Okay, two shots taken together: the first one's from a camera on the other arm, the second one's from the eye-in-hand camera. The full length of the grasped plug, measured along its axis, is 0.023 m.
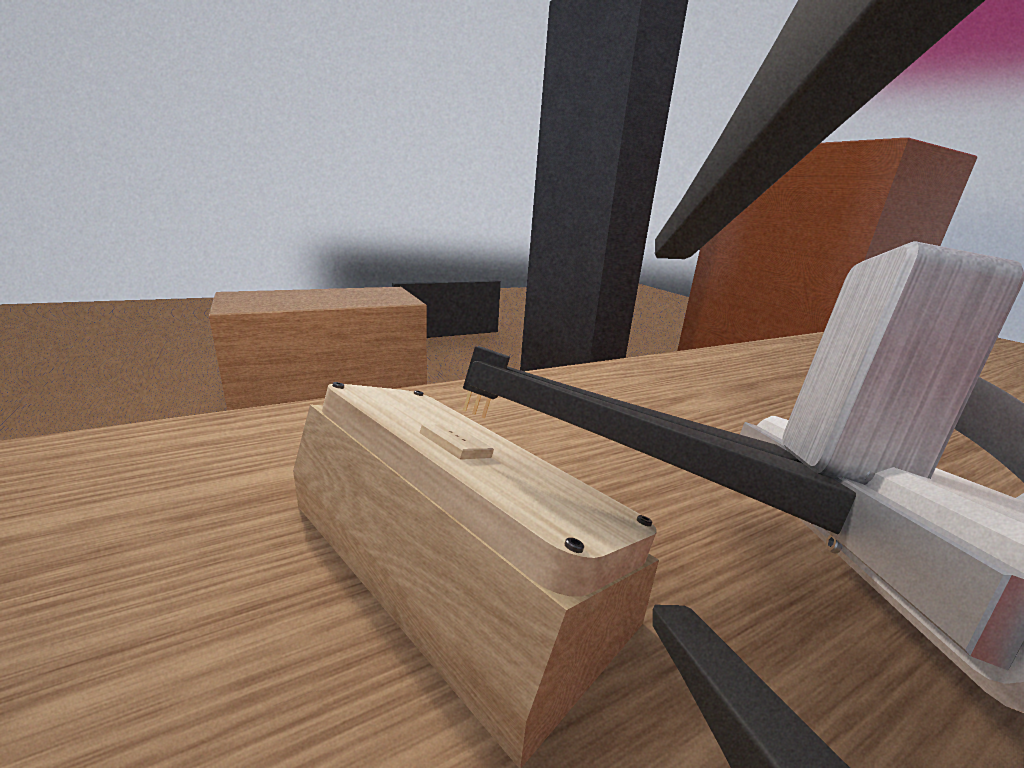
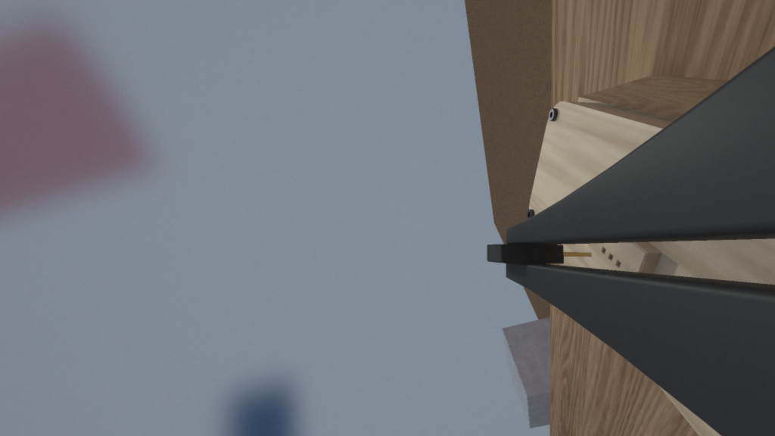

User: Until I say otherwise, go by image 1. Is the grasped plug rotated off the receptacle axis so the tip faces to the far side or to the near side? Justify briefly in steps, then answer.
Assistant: If it were straight, the grasped plug would be seen about 77° from end-on
It's seen about 75° from end-on
Its tail end leans 77 - 75 = 2° to the near side, so its tip points to the far side
Answer: Far side
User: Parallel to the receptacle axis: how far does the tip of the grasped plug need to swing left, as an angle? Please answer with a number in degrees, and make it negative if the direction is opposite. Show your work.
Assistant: Tip at (473, 414)
20 mm back along its center line: (490, 358)
If it were straight, that would be at (490, 358)
The difference has a component of 0.3 px left
At about 3.0 px/mm, that's 0.3 / 3.0 = 0.1 mm
Its tail end leans asin(0.1 / 20) = 0° that way
Answer: 0
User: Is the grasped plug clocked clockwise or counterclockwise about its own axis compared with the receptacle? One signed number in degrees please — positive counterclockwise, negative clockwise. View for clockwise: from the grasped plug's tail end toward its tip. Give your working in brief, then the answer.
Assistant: Across its tip, its midline runs from (463, 410) to (484, 418)
Matched to the receptacle, that would run from (466, 409) to (481, 418)
So it's rolled about 29° counterclockwise
Answer: 29
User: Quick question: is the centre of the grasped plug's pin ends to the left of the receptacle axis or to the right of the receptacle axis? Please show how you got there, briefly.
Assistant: Tip at (473, 414), receptacle at (457, 435)
Gap along the axis ≈ 9.0 mm
Pushed straight in, it lands at (466, 438)
Its miss has a component of 8.7 px right
Scale that way ≈ 2.91 px/mm
Offset = 8.7 / 2.91 = 3.0 mm
Answer: Right
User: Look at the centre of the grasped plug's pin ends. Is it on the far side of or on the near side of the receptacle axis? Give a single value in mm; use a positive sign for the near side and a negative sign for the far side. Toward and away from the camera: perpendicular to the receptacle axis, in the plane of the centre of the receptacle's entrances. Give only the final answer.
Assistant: 0.4
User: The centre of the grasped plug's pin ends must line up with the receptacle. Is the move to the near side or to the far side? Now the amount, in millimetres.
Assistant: 0.4 mm to the far side
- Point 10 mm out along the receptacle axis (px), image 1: (466, 408)
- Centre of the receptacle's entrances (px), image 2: (610, 257)
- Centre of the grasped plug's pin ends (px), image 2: (582, 254)
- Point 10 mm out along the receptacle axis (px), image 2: (572, 255)
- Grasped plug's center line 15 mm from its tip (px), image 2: (523, 253)
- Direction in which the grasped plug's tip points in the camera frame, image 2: [1.00, 0.02, 0.02]
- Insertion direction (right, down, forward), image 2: [1.00, 0.05, 0.02]
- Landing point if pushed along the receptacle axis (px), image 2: (617, 256)
